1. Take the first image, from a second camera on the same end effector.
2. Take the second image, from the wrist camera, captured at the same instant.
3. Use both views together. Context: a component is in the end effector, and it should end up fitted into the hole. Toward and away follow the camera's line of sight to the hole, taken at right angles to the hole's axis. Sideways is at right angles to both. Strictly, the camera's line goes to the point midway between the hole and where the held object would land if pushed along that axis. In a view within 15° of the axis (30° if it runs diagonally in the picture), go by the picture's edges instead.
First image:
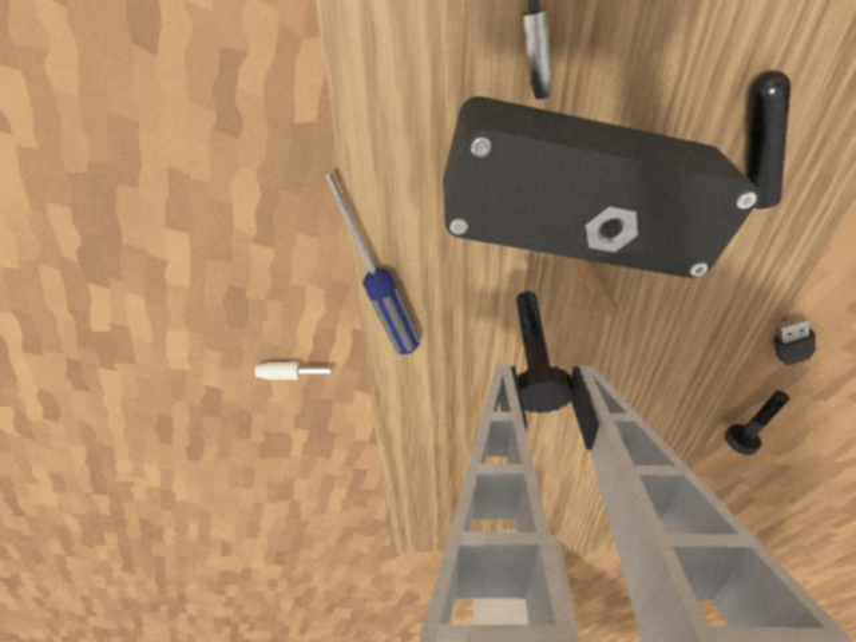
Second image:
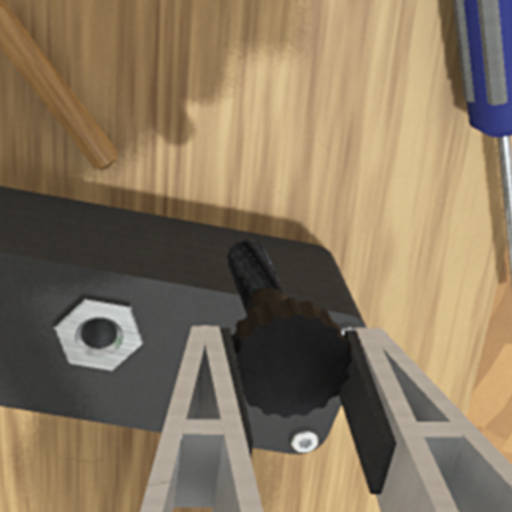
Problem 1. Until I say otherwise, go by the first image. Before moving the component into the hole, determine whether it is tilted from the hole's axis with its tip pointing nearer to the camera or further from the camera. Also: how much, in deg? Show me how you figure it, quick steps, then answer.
If it were straight, the component would be seen about 41° from end-on
It's seen about 47° from end-on
Its tail end leans 47 - 41 = 6° further from the camera, so its tip points nearer to the camera
So: Nearer, 6 deg

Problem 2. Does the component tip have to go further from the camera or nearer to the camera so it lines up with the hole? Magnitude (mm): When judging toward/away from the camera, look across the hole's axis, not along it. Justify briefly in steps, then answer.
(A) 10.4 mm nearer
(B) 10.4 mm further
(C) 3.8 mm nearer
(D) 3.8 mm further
The first image: tip at (526, 297), hole at (612, 230)
The second image: tip at (245, 256), hole at (99, 337)
Let g be the gap along the axis, d the offset away from the first image's camera, and s the offset to the right in the first image
s ≈ -37.0 mm
In the first image it looks 8.1 mm out along the axis: 0.6 g + 0.79 d + 0.12 s = 8.1
In the second image it looks -14.9 mm out along the axis: 0.57 g - 0.76 d + 0.3 s = -14.9
Solving: g = 7.2 mm, d = 10.4 mm
So: A

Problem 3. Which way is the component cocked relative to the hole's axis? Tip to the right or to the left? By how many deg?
Right, 3 deg

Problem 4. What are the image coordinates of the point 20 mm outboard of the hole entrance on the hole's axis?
(628, 263)

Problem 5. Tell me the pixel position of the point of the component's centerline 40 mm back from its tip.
(542, 384)

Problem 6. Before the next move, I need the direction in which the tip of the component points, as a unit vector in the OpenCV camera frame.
[0.00, -0.75, 0.66]

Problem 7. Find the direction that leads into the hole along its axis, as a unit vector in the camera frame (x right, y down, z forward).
[0.00, -0.67, 0.74]

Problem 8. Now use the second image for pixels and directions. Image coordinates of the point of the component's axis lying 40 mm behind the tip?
(285, 351)

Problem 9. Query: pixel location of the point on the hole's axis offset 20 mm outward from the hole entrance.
(101, 393)

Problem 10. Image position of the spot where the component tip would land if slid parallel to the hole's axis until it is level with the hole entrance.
(240, 238)

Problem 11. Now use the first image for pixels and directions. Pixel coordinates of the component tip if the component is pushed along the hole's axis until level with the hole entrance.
(523, 285)

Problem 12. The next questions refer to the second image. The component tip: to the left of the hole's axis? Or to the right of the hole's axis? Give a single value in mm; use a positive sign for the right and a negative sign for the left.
33.3

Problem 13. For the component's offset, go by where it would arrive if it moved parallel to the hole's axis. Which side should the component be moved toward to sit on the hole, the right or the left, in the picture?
left
